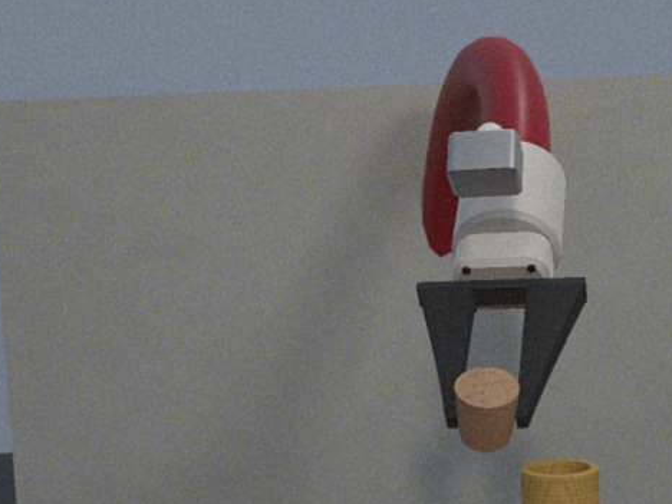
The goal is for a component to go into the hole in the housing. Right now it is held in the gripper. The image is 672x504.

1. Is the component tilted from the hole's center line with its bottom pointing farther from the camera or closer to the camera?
Farther

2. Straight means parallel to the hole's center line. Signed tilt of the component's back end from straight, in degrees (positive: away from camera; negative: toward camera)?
-30°

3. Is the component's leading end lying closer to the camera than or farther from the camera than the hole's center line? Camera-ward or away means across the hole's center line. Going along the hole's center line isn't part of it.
Farther

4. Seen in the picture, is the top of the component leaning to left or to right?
right

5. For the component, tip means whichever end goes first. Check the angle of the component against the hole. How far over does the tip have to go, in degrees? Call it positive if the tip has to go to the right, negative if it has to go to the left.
+4°

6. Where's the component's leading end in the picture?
(485, 435)

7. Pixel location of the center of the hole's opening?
(559, 467)

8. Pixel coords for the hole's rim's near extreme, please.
(560, 474)

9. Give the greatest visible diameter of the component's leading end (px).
50 px

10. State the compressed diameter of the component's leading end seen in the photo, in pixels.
33 px

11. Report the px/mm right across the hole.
2.1

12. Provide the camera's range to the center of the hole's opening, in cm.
55.8 cm

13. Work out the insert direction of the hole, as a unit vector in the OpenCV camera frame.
[0.04, 0.99, 0.10]

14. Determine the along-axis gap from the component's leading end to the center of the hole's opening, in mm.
14 mm

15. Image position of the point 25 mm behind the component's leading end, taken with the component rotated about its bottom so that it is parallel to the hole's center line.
(483, 383)

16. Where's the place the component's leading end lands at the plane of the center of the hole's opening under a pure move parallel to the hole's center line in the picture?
(486, 463)
